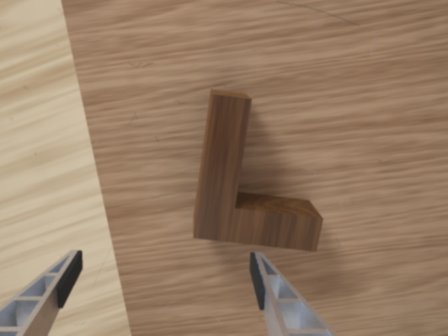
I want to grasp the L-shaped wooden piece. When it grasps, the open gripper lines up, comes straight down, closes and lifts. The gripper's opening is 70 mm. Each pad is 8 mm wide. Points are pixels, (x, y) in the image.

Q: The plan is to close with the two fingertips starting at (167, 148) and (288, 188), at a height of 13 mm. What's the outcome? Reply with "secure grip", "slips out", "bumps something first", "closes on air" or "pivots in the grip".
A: secure grip
